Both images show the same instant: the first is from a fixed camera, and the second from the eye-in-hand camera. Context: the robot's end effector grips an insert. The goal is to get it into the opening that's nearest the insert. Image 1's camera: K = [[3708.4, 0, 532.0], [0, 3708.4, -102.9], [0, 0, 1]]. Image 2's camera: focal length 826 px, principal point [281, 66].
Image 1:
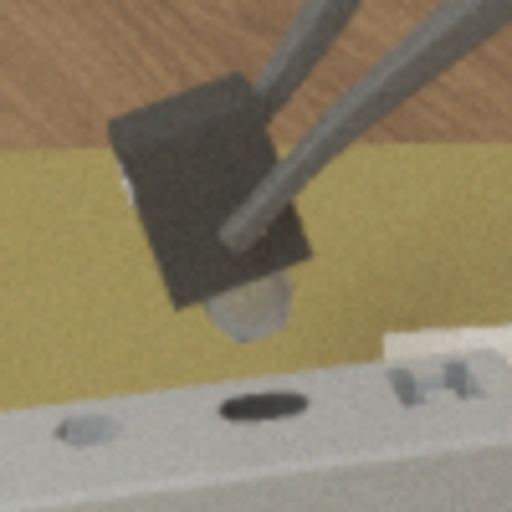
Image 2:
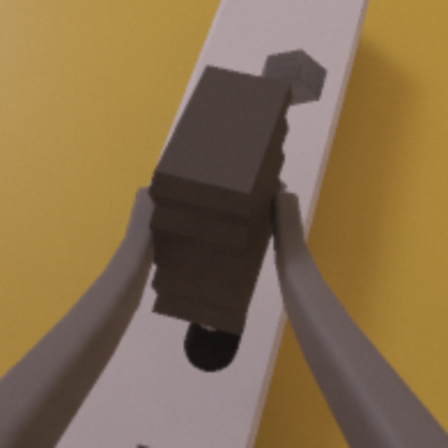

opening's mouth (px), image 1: [263, 406]
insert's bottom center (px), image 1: [260, 328]
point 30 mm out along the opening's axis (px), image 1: [256, 256]
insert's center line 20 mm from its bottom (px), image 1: [226, 237]
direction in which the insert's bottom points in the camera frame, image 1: [0.27, 0.86, 0.43]
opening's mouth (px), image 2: [215, 329]
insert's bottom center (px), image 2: [216, 305]
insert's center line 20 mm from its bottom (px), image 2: [220, 237]
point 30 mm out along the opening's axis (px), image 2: [217, 278]
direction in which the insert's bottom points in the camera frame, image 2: [-0.08, 0.77, 0.64]
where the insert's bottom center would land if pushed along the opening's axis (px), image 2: [215, 330]
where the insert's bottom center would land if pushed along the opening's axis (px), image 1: [264, 406]

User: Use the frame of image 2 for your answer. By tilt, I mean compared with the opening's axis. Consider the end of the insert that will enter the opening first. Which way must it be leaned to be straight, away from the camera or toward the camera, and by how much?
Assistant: Away from the camera, 16.2°

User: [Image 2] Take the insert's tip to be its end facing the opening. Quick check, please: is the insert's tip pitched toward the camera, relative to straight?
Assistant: Yes

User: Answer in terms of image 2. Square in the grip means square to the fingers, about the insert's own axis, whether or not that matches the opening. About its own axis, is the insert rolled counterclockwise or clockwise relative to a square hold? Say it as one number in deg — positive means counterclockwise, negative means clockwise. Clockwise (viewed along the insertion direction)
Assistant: -14.7

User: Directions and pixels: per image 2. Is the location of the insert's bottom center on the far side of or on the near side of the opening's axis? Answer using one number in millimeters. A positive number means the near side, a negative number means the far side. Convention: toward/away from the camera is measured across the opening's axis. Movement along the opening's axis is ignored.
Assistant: 0.1

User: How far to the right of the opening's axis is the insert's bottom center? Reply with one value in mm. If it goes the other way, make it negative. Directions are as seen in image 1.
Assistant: 0.1

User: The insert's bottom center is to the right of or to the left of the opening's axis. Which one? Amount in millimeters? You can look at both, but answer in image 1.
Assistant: right, 0.1 mm
